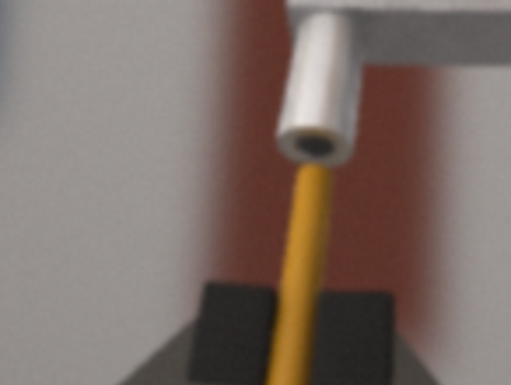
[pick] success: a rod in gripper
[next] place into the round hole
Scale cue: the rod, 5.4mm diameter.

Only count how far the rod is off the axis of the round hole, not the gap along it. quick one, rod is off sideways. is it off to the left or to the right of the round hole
to the right
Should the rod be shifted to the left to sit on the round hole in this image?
Yes
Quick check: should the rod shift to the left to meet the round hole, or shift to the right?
It should shift to the left.
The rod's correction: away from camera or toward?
Toward the camera.
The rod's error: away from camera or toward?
Away from the camera.
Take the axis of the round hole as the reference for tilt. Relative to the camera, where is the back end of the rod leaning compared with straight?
Toward the camera
